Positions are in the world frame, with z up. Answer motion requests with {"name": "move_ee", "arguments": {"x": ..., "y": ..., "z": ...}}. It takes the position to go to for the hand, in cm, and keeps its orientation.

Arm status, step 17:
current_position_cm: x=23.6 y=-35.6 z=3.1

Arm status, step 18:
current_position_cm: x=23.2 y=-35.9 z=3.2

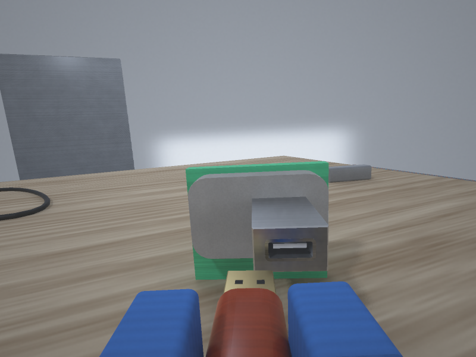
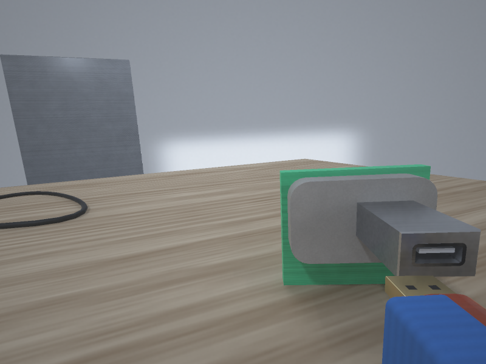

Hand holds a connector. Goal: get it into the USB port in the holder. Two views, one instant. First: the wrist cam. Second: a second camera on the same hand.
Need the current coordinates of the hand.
x=23.2 y=-35.9 z=3.2
